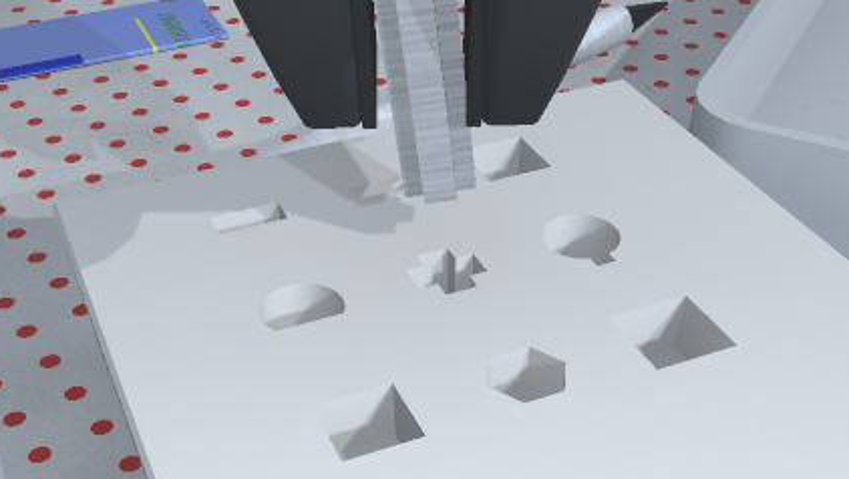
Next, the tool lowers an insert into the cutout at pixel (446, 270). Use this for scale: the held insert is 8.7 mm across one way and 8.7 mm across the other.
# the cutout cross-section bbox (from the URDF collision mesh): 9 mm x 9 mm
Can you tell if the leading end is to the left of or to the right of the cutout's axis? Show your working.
Leading end at [440, 185], cutout at [446, 270]
Gap along the axis ≈ 6.1 mm
Pushed straight in, it lands at [440, 230]
Its miss has a component of 5.8 px left
Scale that way ≈ 7.99 px/mm
Offset = 5.8 / 7.99 = 0.7 mm
Answer: left

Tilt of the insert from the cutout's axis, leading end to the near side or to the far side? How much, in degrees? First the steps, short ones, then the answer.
If it were straight, the insert would be seen about 61° from end-on
It's seen about 65° from end-on
Its upper end leans 65 - 61 = 4° to the far side, so its leading end points to the near side
Answer: near side, 4 degrees

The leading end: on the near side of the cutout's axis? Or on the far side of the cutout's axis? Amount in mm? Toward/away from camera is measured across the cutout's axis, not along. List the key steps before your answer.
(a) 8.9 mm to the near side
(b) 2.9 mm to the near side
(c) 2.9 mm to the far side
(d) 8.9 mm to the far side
Leading end at [440, 185], cutout at [446, 270]
Gap along the axis ≈ 6.1 mm
Pushed straight in, it lands at [440, 230]
Its miss has a component of 40.1 px to the far side
Scale that way ≈ 4.5 px/mm
Offset = 40.1 / 4.5 = 8.9 mm
Answer: d

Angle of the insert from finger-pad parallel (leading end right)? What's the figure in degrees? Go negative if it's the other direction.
7

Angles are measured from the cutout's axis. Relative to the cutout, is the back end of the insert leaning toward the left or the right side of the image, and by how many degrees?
Toward the left side, 7 degrees

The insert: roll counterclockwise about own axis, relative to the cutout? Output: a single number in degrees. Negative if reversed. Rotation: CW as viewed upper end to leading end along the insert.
-23

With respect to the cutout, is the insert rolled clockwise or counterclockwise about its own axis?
clockwise
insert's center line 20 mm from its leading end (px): [417, 6]
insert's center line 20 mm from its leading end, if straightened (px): [439, 9]
